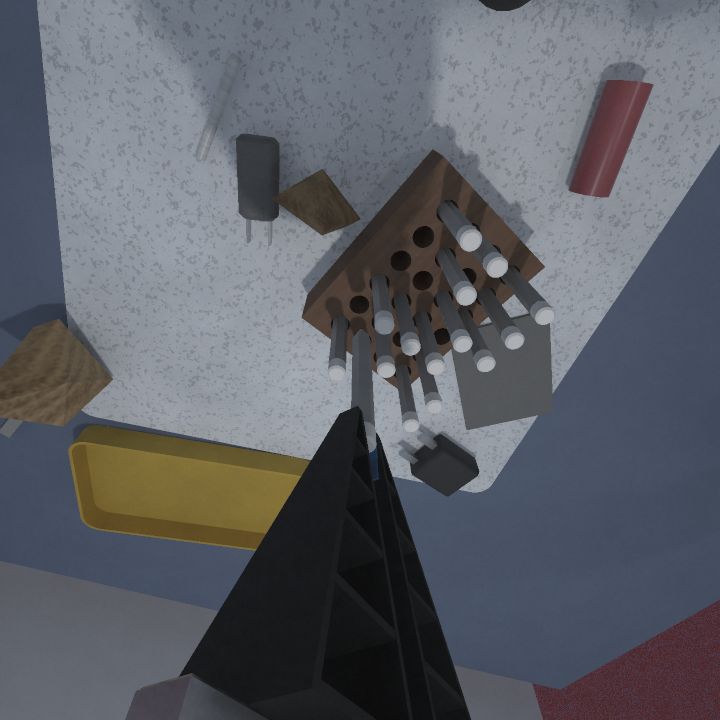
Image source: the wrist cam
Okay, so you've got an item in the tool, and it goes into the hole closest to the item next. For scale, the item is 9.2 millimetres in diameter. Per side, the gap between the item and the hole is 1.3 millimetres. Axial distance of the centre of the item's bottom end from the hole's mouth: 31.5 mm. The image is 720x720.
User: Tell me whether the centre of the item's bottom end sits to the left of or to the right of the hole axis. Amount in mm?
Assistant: 1.0 mm right
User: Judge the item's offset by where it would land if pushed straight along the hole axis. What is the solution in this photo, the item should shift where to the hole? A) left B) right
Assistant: A
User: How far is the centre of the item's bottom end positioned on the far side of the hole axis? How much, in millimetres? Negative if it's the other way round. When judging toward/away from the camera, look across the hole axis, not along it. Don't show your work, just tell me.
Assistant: -0.4
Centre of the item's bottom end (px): (361, 328)
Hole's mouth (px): (359, 304)
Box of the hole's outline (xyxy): [349, 295, 369, 313]
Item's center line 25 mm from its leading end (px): (361, 352)
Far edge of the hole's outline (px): (359, 313)
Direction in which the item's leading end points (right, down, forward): [-0.01, -0.54, 0.84]
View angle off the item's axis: 27°
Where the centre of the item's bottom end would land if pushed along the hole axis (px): (361, 304)
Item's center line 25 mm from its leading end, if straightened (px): (361, 353)
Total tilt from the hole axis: 0°
